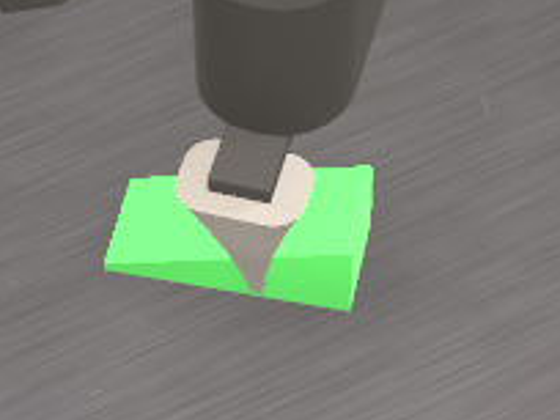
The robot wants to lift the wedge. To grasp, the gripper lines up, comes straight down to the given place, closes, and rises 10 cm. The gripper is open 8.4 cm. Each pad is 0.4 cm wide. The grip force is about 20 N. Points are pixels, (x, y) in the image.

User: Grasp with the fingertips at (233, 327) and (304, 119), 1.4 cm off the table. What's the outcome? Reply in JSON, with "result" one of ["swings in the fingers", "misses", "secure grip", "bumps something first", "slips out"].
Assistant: {"result": "secure grip"}
